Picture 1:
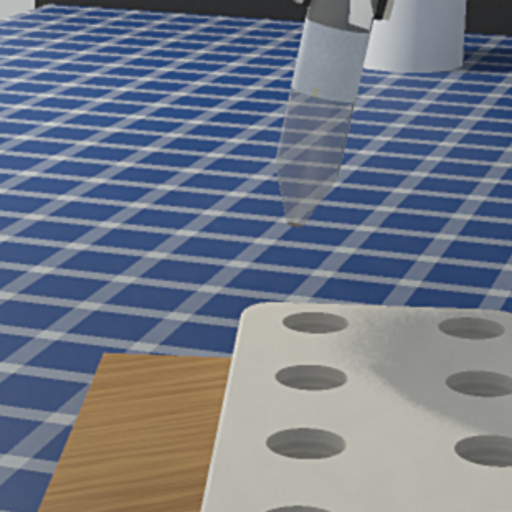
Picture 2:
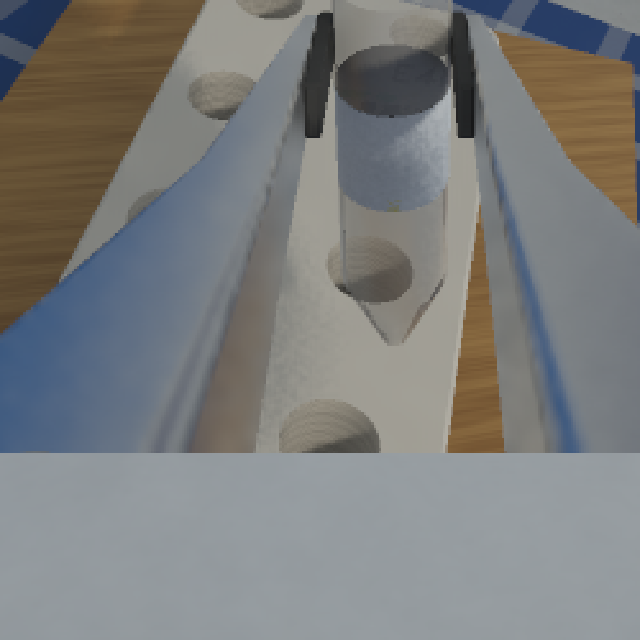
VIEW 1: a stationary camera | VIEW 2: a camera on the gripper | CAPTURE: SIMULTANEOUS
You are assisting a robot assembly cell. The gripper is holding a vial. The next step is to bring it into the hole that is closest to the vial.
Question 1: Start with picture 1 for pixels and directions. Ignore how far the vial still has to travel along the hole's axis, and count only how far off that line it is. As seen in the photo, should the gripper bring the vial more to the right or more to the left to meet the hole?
It should bring it more to the right.
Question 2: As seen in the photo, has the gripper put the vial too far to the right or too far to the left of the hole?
It has put it too far to the left.
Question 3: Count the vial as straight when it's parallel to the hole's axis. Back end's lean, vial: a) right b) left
a
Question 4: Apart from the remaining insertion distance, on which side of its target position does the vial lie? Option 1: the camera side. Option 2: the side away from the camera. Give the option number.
1
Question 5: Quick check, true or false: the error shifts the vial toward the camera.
True
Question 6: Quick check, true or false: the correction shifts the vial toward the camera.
False
